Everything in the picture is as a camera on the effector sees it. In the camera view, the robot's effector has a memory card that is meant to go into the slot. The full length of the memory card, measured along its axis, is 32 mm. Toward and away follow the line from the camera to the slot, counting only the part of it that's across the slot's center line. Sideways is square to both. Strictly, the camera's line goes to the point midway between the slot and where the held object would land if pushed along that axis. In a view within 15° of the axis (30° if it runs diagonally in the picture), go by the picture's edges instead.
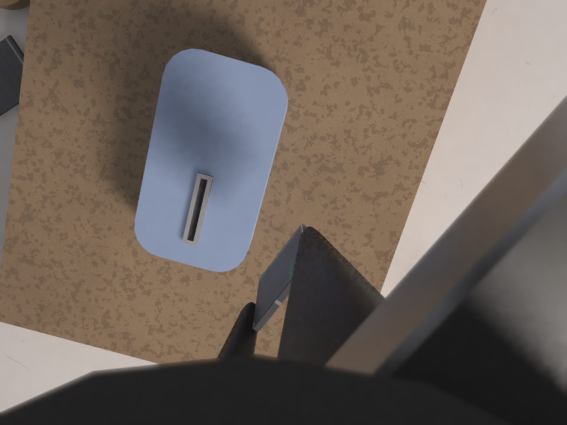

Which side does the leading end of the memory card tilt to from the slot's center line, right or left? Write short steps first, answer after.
Leading end at (282, 253)
30 mm back along its center line: (282, 294)
If it were straight, that would be at (277, 291)
The difference has a component of 5.1 px right
At about 3.78 px/mm, that's 5.1 / 3.78 = 1.3 mm
Its rear end leans asin(1.3 / 30) = 2° that way, so its leading end points left
=> Left
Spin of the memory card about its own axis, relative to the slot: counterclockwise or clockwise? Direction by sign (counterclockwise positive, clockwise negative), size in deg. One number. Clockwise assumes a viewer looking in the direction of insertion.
-21
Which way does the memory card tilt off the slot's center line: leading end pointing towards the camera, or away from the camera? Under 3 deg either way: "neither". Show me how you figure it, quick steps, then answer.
Leading end at (282, 253)
30 mm back along its center line: (282, 294)
If it were straight, that would be at (277, 291)
The difference has a component of 0.0 px towards the camera
At about 3.55 px/mm, that's 0.0 / 3.55 = 0.0 mm
Its rear end leans asin(0.0 / 30) = 0° that way
=> neither
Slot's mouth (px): (197, 210)
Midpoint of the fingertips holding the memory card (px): (280, 273)
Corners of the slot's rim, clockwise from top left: (200, 178), (207, 180), (193, 241), (186, 239)
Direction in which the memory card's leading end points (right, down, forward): [0.00, -0.27, 0.96]
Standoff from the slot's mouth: 18.4 mm
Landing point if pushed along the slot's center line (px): (284, 236)
